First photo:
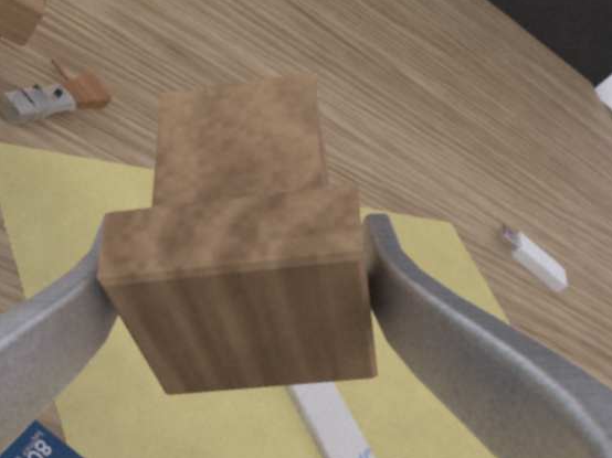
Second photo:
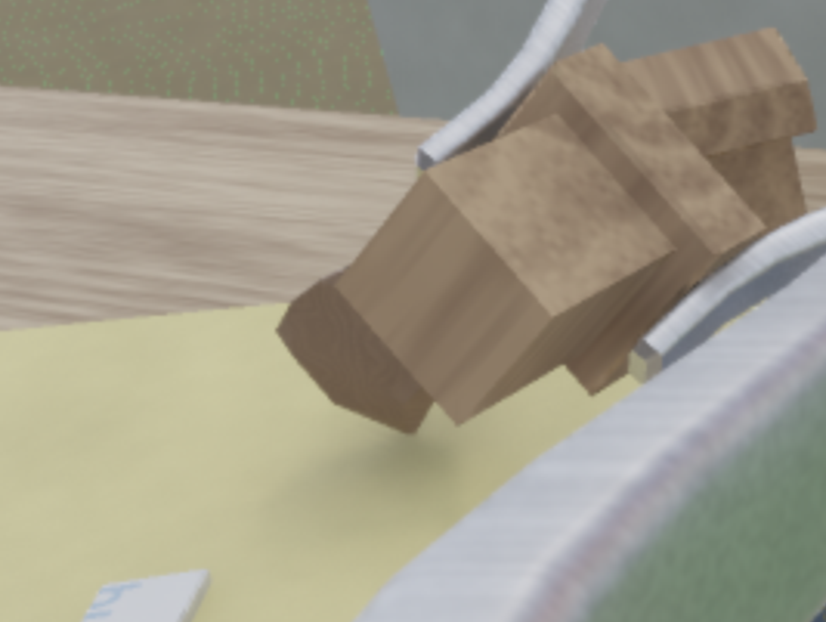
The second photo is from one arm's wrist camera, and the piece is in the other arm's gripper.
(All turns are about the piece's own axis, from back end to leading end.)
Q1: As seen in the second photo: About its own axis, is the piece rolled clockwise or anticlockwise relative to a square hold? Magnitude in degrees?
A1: Clockwise, 10 deg

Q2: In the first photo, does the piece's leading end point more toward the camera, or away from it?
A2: Away

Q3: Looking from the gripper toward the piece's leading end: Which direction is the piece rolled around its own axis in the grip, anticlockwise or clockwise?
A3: Anticlockwise

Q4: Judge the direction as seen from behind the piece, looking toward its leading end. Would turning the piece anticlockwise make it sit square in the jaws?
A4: No

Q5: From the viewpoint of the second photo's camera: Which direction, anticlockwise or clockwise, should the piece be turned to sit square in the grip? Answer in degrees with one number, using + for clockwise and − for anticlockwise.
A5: -10
